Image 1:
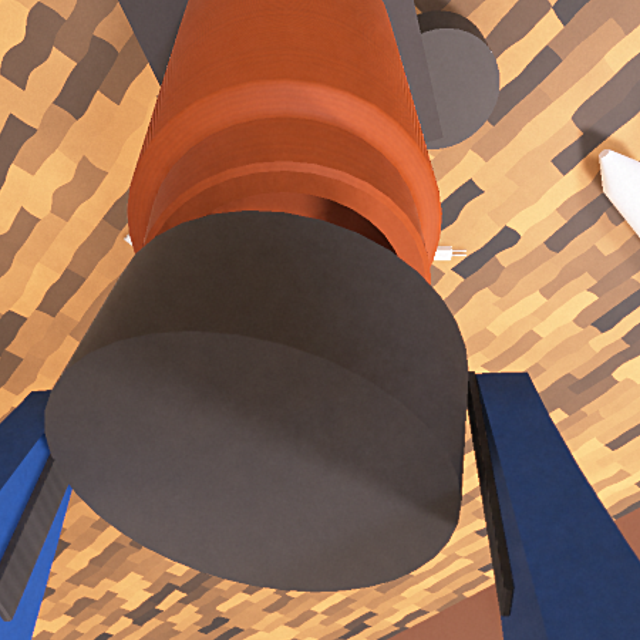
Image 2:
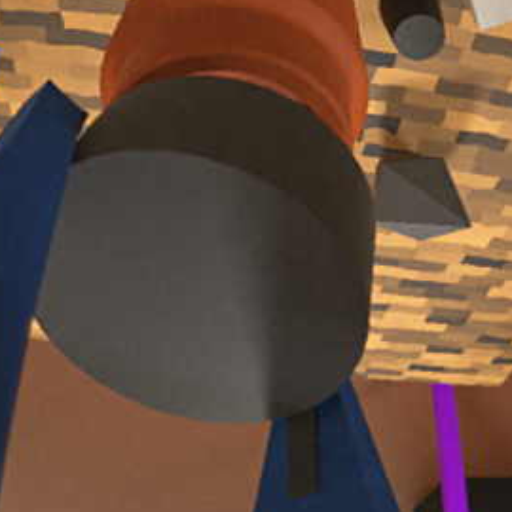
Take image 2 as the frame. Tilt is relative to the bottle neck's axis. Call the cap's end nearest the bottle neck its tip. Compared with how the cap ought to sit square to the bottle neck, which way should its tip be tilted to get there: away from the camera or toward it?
Toward it
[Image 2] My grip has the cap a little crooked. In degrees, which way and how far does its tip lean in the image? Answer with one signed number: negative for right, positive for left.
-9°
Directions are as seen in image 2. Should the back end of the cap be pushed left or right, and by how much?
Right, 9°
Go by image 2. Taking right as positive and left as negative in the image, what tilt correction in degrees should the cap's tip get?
-9°
